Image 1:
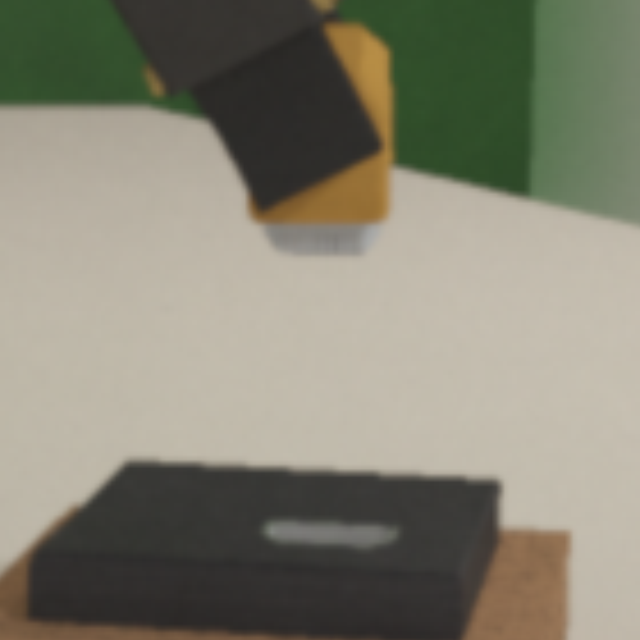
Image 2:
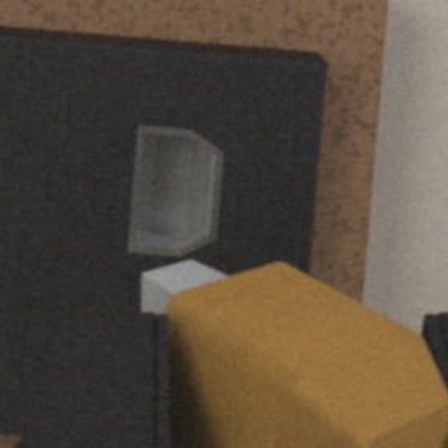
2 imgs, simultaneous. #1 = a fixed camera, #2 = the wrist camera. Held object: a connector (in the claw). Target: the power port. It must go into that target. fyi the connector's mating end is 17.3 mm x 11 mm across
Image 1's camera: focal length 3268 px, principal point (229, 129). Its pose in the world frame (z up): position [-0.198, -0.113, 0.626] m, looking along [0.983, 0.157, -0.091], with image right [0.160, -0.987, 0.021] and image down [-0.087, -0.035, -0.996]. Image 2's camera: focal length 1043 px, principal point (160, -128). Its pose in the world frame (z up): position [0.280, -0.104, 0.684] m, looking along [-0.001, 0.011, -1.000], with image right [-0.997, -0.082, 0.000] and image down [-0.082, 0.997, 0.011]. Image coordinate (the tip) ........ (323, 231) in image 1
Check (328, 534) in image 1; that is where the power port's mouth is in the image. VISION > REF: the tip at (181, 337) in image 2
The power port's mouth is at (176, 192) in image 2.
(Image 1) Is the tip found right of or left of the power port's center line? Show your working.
Tip at (323, 231), power port at (328, 534)
Gap along the axis ≈ 45.0 mm
Pushed straight in, it lands at (315, 533)
Its miss has a component of 12.8 px left
Scale that way ≈ 6.78 px/mm
Offset = 12.8 / 6.78 = 1.9 mm
Answer: left
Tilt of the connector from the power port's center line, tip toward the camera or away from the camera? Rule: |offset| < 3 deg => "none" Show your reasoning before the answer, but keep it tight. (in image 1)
If it were straight, the connector would be seen about 83° from end-on
It's seen about 49° from end-on
Its rear end leans 83 - 49 = 34° toward the camera, so its tip points away from the camera
Answer: away
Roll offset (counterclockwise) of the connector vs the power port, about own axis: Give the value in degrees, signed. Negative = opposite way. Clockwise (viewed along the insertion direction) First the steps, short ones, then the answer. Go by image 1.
Across its tip, its midline runs from (264, 230) to (382, 231)
Matched to the power port, that would run from (264, 227) to (381, 234)
So it's rolled about 5° counterclockwise
Answer: 5
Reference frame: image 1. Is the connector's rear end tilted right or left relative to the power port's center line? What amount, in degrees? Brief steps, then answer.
Tip at (323, 231)
10 mm back along its center line: (320, 178)
If it were straight, that would be at (324, 163)
The difference has a component of 3.8 px left
At about 6.89 px/mm, that's 3.8 / 6.89 = 0.6 mm
Its rear end leans asin(0.6 / 10) = 3° that way, so its tip points right
Answer: left, 3 deg
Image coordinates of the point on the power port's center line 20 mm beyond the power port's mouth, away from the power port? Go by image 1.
(331, 400)
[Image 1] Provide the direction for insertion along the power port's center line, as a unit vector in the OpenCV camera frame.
[-0.02, 1.00, 0.09]
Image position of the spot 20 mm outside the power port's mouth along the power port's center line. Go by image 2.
(178, 239)
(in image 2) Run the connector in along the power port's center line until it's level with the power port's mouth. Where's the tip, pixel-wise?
(175, 204)
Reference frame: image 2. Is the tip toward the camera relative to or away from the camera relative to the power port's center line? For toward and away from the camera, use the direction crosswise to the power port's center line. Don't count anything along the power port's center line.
away
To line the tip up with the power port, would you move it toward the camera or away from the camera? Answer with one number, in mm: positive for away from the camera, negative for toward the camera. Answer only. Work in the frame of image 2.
-1.9
